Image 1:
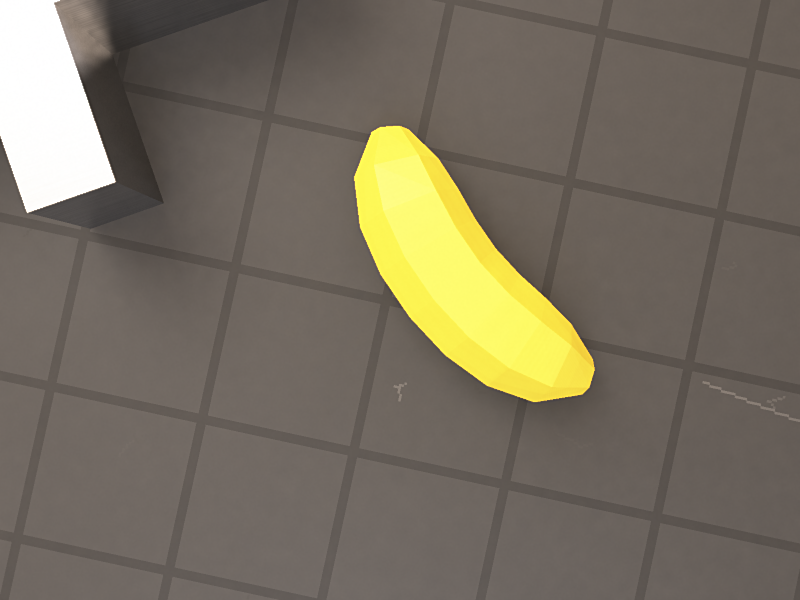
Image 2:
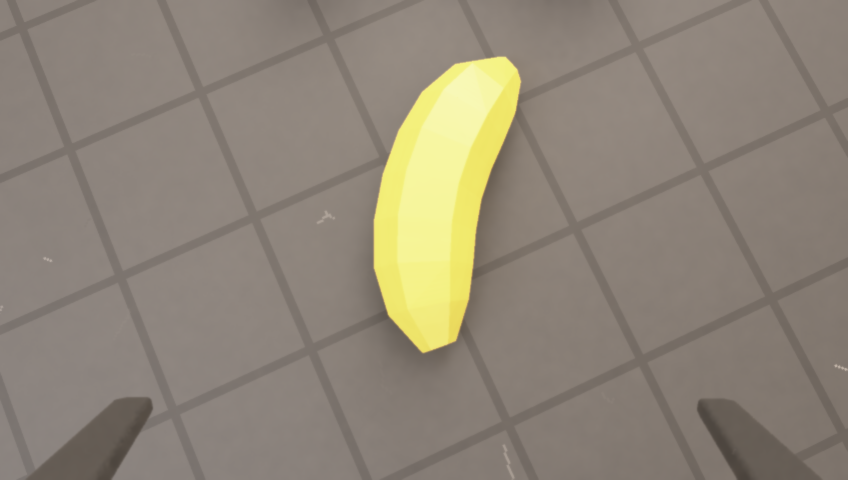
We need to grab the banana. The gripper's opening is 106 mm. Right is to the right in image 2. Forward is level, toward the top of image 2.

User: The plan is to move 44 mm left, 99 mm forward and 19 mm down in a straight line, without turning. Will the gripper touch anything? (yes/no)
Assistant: no
